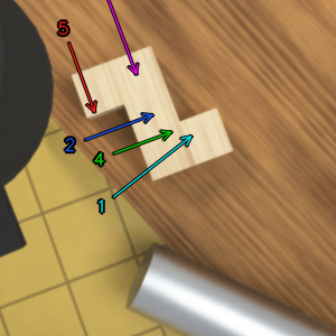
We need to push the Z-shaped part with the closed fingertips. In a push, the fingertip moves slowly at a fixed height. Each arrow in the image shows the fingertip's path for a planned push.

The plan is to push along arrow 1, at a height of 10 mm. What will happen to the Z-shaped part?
It slides, and turns counterclockwise by about 40° (seen from above).
